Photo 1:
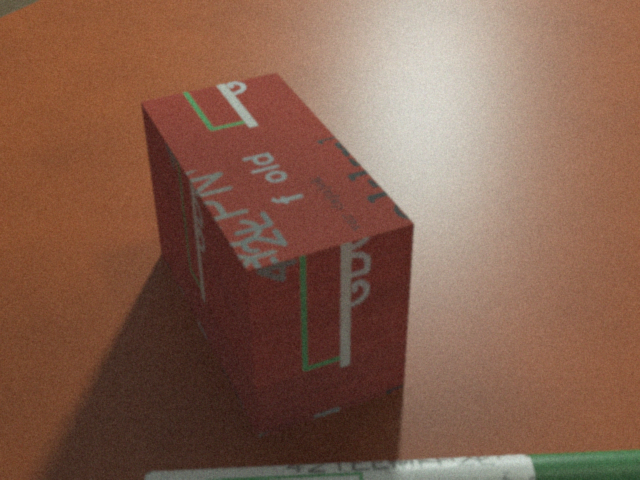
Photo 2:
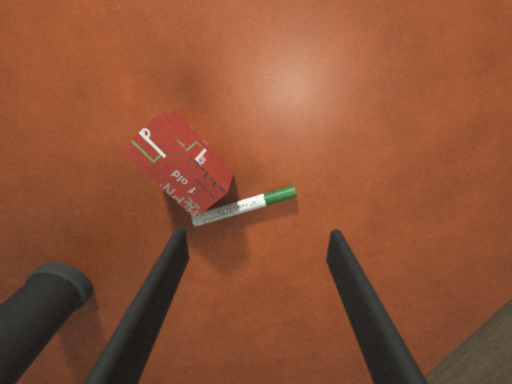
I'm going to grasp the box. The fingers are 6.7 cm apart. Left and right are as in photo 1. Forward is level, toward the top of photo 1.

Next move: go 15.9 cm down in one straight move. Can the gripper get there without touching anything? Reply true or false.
true
